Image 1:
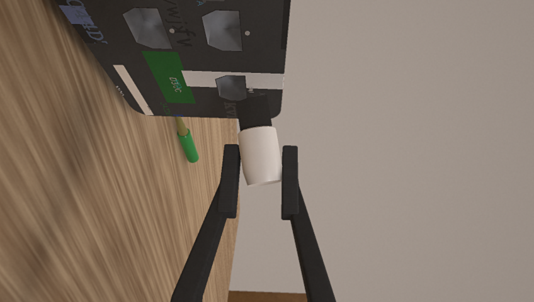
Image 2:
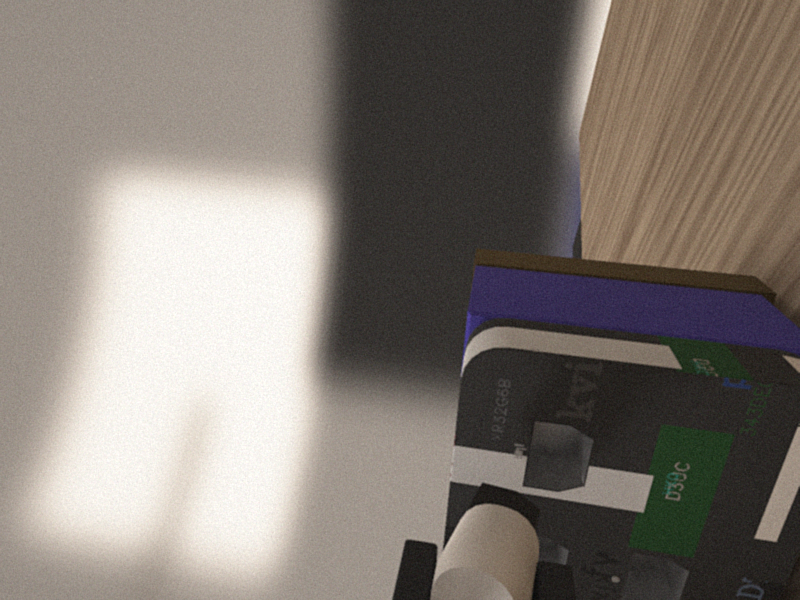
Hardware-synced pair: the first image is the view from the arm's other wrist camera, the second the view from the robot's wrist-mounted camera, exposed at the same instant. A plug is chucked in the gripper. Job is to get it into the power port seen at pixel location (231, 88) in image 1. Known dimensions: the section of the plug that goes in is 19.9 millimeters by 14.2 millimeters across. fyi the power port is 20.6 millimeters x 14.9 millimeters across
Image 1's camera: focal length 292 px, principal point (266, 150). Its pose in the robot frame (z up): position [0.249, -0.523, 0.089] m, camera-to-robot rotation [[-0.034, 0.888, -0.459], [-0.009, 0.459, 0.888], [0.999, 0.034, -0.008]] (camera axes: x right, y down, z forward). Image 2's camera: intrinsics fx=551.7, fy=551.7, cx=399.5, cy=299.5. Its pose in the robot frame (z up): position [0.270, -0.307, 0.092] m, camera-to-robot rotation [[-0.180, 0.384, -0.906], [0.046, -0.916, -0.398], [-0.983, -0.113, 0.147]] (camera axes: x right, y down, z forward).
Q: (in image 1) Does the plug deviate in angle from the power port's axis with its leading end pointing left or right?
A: Left

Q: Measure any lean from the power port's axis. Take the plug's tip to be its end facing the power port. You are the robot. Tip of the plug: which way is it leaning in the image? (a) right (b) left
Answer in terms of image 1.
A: b

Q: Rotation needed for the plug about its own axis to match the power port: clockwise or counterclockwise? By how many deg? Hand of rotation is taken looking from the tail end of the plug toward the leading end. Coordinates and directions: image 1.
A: Clockwise, 1°

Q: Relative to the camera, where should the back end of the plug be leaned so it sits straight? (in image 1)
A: Toward the camera

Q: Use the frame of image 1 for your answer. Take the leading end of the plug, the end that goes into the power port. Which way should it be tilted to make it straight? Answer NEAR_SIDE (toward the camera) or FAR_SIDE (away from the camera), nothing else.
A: FAR_SIDE

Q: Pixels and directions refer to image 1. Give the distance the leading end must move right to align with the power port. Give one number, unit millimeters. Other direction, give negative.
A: -11

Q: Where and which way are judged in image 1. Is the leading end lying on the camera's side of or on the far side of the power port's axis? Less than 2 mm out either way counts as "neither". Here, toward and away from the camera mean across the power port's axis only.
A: Camera's side
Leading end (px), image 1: (251, 104)
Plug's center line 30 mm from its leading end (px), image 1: (262, 166)
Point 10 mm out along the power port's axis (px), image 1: (230, 104)
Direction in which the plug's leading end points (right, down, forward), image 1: [-0.16, -0.97, 0.17]
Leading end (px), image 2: (506, 528)
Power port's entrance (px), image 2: (558, 458)
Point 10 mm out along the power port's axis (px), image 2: (561, 484)
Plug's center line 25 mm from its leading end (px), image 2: (485, 585)
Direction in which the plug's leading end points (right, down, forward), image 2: [0.35, -0.07, 0.93]
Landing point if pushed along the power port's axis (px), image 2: (506, 481)
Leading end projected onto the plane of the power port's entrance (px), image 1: (253, 76)
